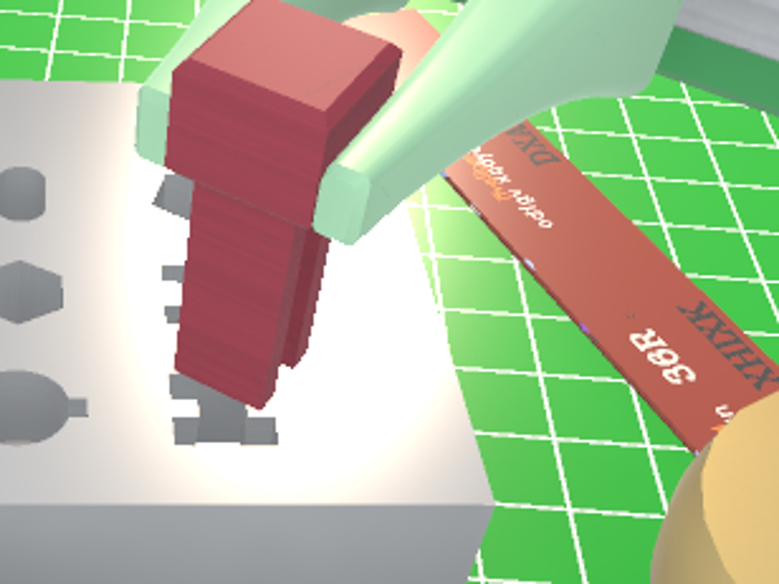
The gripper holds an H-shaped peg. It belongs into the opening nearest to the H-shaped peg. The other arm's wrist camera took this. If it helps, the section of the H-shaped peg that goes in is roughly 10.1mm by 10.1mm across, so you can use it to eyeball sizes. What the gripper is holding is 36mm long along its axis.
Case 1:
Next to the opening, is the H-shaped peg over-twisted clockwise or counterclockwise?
clockwise
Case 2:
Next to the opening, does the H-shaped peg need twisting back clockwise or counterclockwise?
counterclockwise
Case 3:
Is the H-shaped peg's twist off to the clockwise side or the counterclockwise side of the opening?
clockwise
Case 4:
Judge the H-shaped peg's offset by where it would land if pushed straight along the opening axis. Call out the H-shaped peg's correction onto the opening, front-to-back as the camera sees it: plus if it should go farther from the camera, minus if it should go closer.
+5 mm
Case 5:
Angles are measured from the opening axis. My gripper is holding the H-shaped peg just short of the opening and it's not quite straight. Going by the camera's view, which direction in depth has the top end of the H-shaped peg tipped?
Toward the camera
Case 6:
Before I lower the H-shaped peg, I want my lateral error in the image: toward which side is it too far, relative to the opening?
The right.
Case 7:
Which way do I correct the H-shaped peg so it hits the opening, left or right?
left
